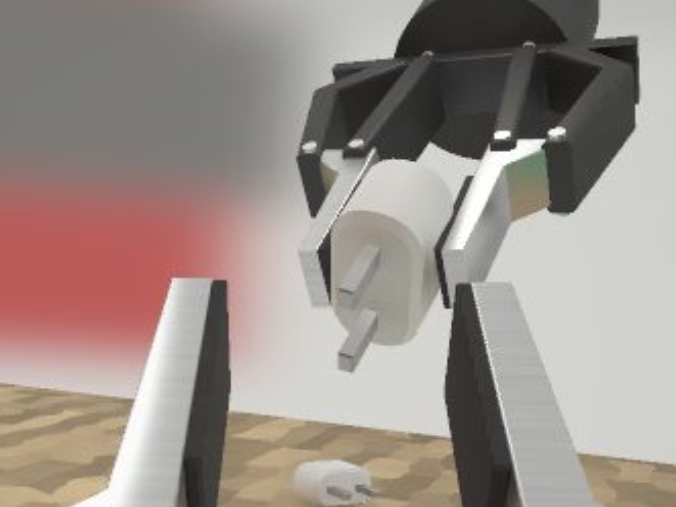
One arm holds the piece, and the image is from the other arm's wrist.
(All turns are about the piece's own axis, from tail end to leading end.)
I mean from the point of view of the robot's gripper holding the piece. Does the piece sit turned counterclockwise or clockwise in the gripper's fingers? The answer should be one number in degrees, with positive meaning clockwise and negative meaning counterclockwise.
-14
